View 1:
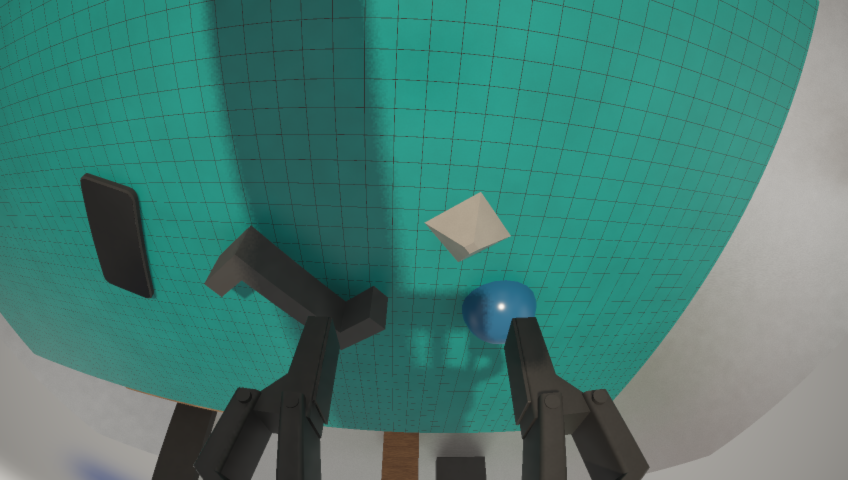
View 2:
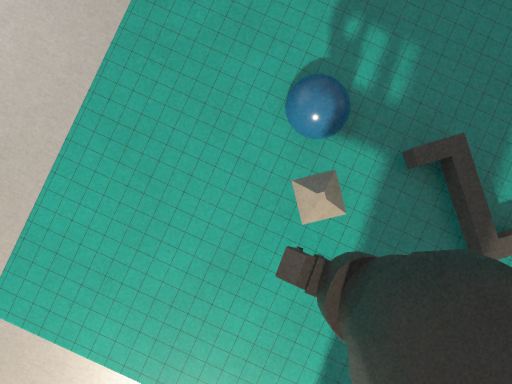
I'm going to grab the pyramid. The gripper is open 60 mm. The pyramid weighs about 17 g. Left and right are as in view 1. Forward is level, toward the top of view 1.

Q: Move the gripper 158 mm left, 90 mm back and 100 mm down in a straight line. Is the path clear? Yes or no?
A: Yes
